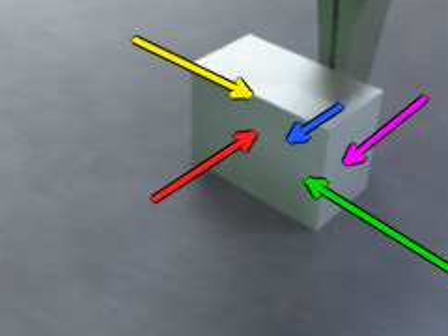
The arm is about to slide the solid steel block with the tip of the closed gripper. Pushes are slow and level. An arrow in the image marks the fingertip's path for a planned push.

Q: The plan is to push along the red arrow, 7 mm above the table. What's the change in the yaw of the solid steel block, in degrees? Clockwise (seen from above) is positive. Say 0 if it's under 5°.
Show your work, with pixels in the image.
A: The push goes from (154, 199) to (252, 134).
In the image, it goes mostly right.
The center of mass is at (280, 127). Projected to the push's height, it's at (278, 158).
The push's line passes above the center of mass.
Pushing right, above the center of mass, turns it clockwise.
Answer: 45
